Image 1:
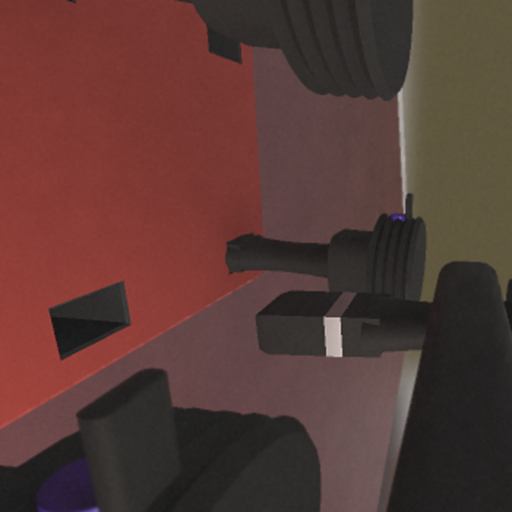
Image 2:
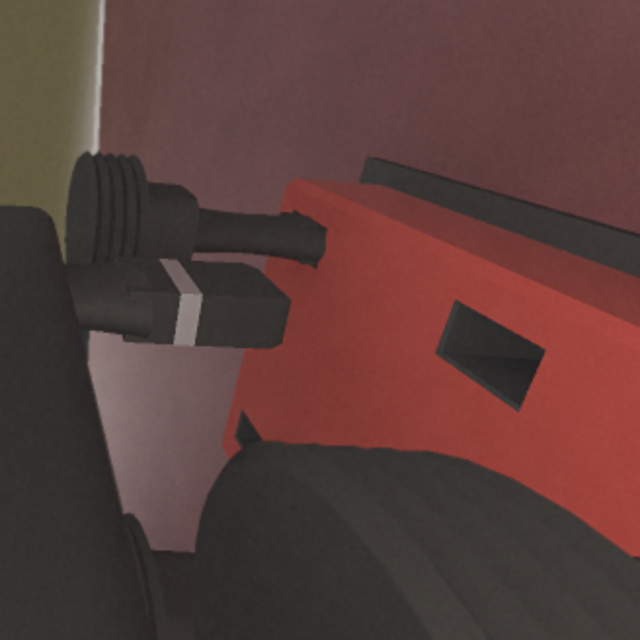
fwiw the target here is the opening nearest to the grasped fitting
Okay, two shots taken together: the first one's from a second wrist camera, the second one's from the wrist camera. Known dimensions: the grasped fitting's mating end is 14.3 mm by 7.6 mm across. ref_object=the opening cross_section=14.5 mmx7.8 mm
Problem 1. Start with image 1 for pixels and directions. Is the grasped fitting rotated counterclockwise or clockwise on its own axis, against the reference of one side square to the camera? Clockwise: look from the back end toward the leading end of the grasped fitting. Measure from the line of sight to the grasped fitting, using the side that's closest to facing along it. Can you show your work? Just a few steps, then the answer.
Across its leading end, its midline runs from [268, 303] to [272, 335]
Square to the camera, that would run from [271, 302] to [269, 337]
So it's rolled about 22° counterclockwise
So: counterclockwise
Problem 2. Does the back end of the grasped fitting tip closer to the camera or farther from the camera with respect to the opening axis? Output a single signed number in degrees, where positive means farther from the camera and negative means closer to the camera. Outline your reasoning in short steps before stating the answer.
Leading end at [270, 320]
20 mm back along its center line: [375, 323]
If it were straight, that would be at [374, 329]
The difference has a component of 0.3 px farther from the camera
At about 0.97 px/mm, that's 0.3 / 0.97 = 0.3 mm
Its back end leans asin(0.3 / 20) = 1° that way, so its leading end points closer to the camera
So: +1
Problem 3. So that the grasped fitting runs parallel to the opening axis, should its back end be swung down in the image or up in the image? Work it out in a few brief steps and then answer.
Leading end at [270, 320]
20 mm back along its center line: [375, 323]
If it were straight, that would be at [374, 329]
The difference has a component of 5.9 px up in the image
At about 5.18 px/mm, that's 5.9 / 5.18 = 1.1 mm
Its back end leans asin(1.1 / 20) = 3° that way, so its leading end points down in the image
So: down
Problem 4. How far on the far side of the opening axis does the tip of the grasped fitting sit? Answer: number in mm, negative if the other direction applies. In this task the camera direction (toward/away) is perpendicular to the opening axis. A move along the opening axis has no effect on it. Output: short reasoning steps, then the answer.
Image 1: leading end at [270, 320], opening at [94, 317]
Image 2: leading end at [269, 304], opening at [484, 351]
Let g be the gap along the axis, d the offset away from image 1's camera, and s the offset downward in image 1
s ≈ -2.3 mm
In image 1 it looks 25.9 mm out along the axis: 0.78 g + 0.62 d + 0.01 s = 25.9
In image 2 it looks -4.6 mm across the axis (down is positive): -0.75 d - 0.66 s = -4.6
Solving: g = 26.8 mm, d = 8.2 mm
So: +8.2
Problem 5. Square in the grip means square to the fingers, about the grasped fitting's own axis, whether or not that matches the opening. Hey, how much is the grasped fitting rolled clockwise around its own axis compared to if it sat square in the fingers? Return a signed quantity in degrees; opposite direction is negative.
0
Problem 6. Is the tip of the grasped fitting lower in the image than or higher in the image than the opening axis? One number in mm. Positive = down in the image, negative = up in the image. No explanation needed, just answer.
-2.3
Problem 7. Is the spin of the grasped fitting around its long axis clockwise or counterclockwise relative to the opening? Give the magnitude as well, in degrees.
0°
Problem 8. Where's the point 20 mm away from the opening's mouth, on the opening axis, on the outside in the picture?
[211, 327]
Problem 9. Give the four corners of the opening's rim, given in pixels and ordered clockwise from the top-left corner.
[52, 310], [122, 283], [128, 323], [62, 356]
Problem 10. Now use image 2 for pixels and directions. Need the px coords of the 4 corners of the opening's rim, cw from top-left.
[456, 304], [540, 351], [516, 406], [438, 351]
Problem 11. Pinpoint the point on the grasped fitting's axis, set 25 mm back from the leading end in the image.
[98, 295]
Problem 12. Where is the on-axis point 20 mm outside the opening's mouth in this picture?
[341, 341]
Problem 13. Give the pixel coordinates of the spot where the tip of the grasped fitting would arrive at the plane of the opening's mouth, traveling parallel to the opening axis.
[444, 317]
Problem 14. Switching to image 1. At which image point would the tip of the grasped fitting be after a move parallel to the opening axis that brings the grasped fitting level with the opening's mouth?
[131, 307]
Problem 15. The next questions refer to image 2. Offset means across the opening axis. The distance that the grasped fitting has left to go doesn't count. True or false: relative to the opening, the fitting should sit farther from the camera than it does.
False
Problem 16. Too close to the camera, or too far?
Too far.
